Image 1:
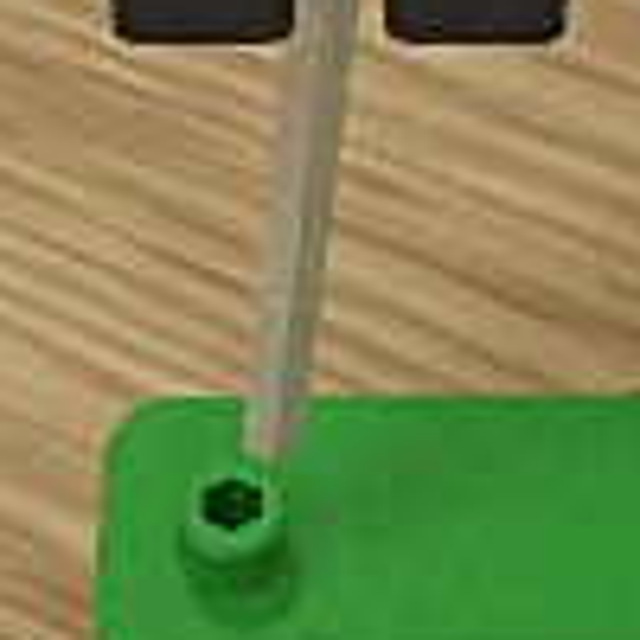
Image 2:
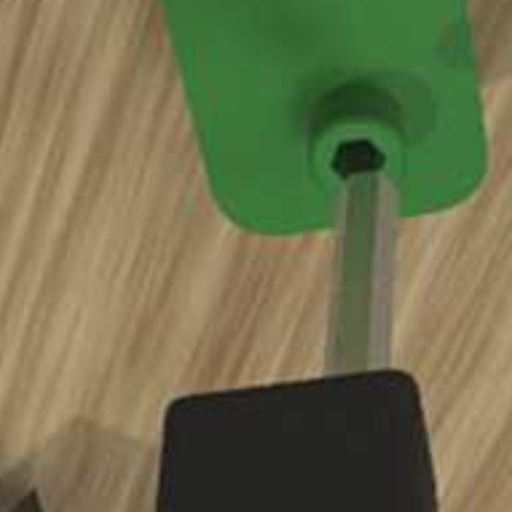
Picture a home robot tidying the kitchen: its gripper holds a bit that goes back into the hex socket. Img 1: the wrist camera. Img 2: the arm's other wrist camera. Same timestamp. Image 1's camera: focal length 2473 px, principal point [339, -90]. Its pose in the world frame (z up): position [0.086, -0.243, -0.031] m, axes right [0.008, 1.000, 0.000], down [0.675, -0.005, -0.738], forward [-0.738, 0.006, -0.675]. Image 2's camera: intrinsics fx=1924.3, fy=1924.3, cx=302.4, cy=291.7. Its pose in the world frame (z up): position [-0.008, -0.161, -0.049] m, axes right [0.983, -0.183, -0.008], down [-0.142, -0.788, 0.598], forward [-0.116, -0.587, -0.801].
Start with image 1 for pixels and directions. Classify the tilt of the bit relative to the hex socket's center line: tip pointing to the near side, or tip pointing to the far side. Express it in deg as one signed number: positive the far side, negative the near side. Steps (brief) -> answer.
Tip at [272, 439]
30 mm back along its center line: [306, 146]
If it were straight, that would be at [263, 158]
The difference has a component of 11.9 px to the far side
At about 11.73 px/mm, that's 11.9 / 11.73 = 1.0 mm
Its back end leans asin(1.0 / 30) = 2° that way, so its tip points to the near side
So: -2
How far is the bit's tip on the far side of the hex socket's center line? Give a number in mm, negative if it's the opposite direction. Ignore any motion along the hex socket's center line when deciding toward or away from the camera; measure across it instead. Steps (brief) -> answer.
Image 1: tip at [272, 439], hex socket at [231, 504]
Image 2: tip at [368, 193], hex socket at [358, 161]
Let g be the gap along the axis, d the offset away from image 1's camera, and s the offset to the right in image 1
s ≈ 3.1 mm
In image 1 it looks 4.3 mm out along the axis: 0.56 g + 0.83 d - 0.01 s = 4.3
In image 2 it looks 0.8 mm across the axis (right is positive): -0.98 d - 0.2 s = 0.8
Solving: g = 9.9 mm, d = -1.4 mm
So: -1.4
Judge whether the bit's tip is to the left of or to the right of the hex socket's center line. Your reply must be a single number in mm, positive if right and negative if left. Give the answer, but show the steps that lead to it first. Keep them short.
Tip at [272, 439], hex socket at [231, 504]
Gap along the axis ≈ 9.9 mm
Pushed straight in, it lands at [274, 518]
Its miss has a component of 42.1 px right
Scale that way ≈ 13.42 px/mm
Offset = 42.1 / 13.42 = 3.1 mm
So: 3.1
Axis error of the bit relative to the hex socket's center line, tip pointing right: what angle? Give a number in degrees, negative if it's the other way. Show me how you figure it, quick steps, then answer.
Tip at [272, 439]
30 mm back along its center line: [306, 146]
If it were straight, that would be at [263, 158]
The difference has a component of 43.8 px right
At about 15.7 px/mm, that's 43.8 / 15.7 = 2.8 mm
Its back end leans asin(2.8 / 30) = 5° that way, so its tip points left
So: -5
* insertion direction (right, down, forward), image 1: [0.00, 0.74, 0.67]
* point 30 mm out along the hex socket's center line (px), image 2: [364, 384]
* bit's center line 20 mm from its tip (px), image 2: [359, 328]
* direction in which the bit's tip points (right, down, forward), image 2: [0.06, -0.53, 0.85]
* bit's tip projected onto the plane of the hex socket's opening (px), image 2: [366, 127]
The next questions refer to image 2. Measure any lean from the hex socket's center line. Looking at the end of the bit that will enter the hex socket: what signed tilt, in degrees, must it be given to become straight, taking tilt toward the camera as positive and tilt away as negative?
5°
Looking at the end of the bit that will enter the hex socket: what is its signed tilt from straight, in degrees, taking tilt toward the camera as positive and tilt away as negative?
-5°
